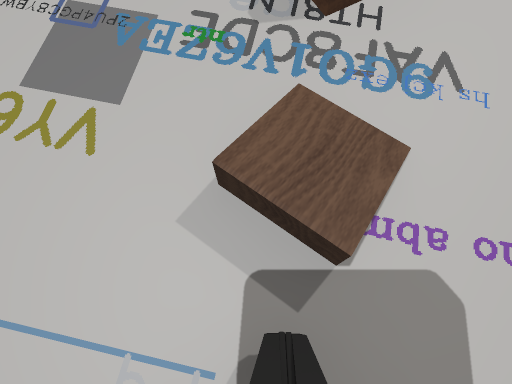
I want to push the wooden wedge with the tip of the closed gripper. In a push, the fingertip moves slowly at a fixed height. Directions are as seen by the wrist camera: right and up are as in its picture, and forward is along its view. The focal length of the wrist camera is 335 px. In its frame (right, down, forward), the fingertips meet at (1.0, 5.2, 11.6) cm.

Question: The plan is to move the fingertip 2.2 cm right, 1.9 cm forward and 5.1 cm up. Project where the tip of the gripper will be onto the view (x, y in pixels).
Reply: (335, 193)

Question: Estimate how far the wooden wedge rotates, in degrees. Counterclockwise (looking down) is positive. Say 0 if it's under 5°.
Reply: 33
